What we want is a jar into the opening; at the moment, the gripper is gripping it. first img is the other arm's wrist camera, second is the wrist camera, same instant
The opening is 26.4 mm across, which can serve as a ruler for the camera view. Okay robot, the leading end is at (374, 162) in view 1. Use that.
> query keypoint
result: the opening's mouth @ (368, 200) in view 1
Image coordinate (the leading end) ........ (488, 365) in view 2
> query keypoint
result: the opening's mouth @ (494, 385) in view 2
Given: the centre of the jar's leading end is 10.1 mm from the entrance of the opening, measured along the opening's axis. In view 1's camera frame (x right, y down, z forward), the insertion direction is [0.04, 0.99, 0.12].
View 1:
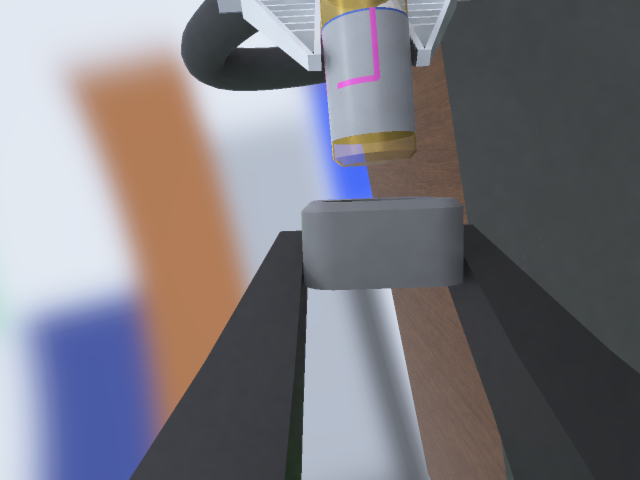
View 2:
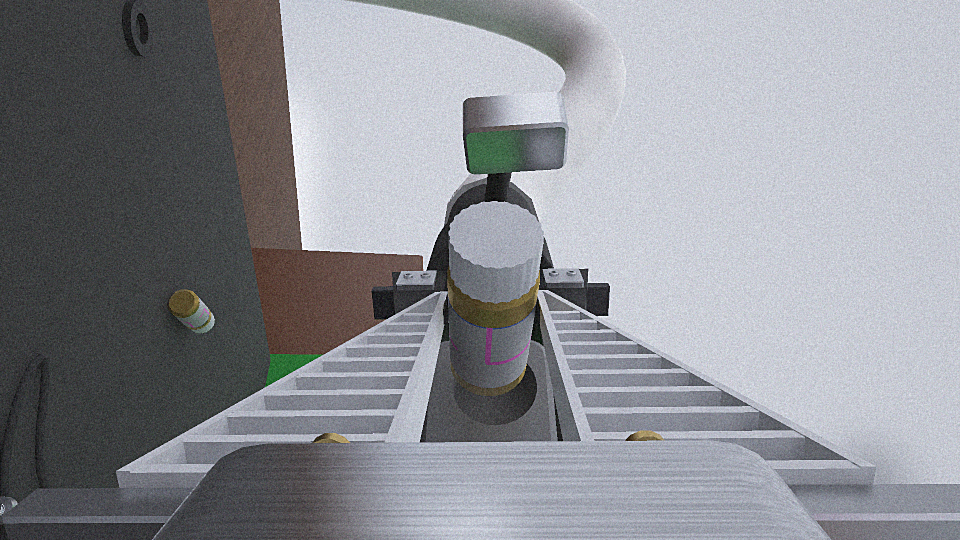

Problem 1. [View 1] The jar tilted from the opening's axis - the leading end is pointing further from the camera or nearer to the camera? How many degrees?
1° further

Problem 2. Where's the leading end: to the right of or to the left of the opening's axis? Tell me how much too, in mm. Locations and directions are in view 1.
2 mm right

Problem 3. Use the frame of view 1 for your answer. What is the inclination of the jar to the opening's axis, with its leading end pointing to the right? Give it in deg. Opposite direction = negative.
3

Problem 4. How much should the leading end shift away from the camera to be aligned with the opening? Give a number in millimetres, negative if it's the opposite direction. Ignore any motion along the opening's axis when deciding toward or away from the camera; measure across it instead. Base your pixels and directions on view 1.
1

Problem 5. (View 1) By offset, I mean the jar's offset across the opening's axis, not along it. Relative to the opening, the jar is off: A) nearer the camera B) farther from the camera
A
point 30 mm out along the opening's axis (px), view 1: (365, 89)
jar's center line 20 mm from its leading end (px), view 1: (369, 87)
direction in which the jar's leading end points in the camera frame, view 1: [0.09, 0.99, 0.12]
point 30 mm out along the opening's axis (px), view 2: (493, 331)
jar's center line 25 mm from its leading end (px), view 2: (491, 315)
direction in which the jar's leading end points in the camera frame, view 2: [-0.02, 0.66, 0.75]
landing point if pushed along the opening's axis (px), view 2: (488, 382)
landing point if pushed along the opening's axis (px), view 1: (375, 199)

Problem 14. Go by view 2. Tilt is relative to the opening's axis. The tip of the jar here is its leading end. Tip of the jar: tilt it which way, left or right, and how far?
3° to the right

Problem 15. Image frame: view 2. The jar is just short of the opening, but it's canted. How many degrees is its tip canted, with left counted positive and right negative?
+3°
